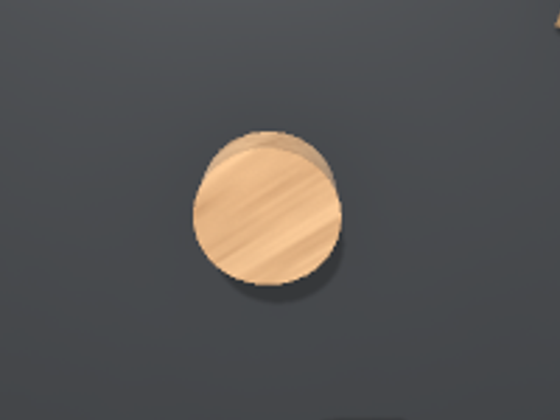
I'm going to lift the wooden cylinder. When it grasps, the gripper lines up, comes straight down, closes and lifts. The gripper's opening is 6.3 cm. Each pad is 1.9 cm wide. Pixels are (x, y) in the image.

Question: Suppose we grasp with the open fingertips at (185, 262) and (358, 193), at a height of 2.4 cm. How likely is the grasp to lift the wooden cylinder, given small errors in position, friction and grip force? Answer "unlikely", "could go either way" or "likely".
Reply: unlikely
